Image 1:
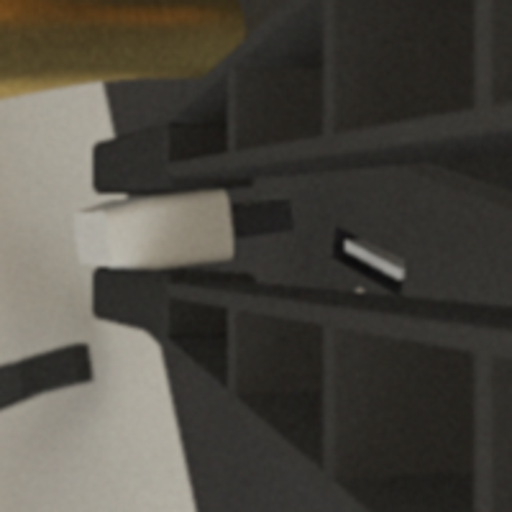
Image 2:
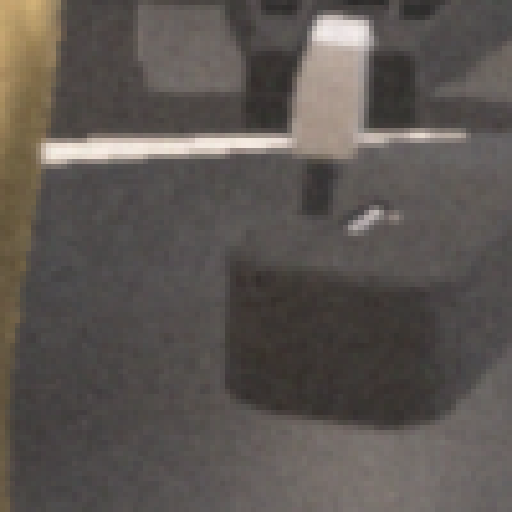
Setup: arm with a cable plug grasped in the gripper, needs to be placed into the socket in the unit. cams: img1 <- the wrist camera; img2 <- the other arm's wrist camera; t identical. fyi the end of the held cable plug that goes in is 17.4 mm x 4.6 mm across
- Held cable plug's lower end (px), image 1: (266, 215)
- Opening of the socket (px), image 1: (366, 259)
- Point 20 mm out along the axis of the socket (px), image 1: (231, 265)
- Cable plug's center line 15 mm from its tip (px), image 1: (172, 227)
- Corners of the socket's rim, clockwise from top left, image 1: (335, 225), (405, 261), (400, 297), (331, 257)
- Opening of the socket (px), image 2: (365, 215)
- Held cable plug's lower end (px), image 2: (319, 200)
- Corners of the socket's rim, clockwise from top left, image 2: (333, 226), (369, 201), (395, 204), (361, 230)
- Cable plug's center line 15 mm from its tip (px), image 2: (330, 110)
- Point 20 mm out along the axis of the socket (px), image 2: (370, 98)
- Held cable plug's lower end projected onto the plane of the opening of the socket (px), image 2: (318, 240)
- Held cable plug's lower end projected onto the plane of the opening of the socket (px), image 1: (306, 214)
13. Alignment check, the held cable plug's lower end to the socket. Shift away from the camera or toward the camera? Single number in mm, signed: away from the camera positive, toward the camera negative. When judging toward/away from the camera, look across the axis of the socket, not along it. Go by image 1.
-16.1
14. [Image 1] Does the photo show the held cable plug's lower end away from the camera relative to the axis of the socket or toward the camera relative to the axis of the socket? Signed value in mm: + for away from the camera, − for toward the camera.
16.1
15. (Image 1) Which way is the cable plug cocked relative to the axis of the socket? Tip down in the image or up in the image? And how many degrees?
5.0° up
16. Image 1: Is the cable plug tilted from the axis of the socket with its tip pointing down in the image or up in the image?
Up
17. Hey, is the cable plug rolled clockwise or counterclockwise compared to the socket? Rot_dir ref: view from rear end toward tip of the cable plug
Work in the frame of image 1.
Counterclockwise
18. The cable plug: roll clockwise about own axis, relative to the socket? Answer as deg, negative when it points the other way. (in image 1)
-15.5
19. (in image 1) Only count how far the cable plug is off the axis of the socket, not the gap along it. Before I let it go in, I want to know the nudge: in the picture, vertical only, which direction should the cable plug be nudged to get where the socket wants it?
Down
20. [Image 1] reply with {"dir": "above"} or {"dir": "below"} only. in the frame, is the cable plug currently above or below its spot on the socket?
{"dir": "above"}
